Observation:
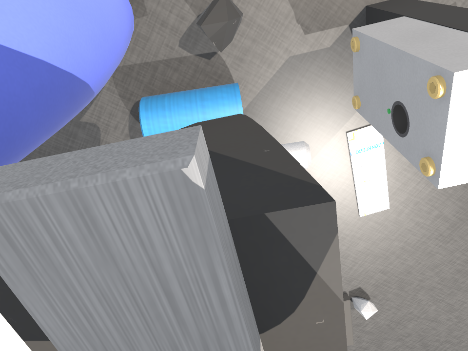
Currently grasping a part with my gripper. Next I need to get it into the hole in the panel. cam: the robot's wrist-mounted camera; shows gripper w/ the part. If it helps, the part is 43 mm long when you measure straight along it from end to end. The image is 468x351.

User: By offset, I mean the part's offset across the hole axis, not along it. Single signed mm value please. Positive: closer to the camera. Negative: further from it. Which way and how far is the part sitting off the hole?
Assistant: 1.2
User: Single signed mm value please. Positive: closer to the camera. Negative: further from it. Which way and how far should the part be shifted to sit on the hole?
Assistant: -1.2
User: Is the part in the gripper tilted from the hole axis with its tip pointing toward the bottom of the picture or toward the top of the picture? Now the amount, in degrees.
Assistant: Down, 4°
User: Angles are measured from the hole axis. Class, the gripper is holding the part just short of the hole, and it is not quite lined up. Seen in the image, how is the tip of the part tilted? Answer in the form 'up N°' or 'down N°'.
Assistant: down 4°
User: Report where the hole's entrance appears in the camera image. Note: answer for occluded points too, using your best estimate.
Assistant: (399, 119)
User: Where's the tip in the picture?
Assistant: (309, 154)
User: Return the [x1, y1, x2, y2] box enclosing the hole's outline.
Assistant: [392, 104, 407, 133]
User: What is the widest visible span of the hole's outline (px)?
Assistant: 30 px
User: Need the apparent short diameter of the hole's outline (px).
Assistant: 14 px
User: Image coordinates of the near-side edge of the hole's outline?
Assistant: (406, 117)
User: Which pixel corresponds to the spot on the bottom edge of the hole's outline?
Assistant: (402, 133)
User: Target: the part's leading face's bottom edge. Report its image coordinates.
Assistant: (311, 164)
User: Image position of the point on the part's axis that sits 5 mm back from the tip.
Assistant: (295, 156)
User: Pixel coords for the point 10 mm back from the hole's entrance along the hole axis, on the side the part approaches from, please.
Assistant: (372, 125)
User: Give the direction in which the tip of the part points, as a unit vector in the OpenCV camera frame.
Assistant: [0.98, -0.13, -0.13]
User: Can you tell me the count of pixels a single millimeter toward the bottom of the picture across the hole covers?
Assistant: 2.8
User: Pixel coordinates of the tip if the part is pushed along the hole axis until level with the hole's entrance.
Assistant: (404, 133)
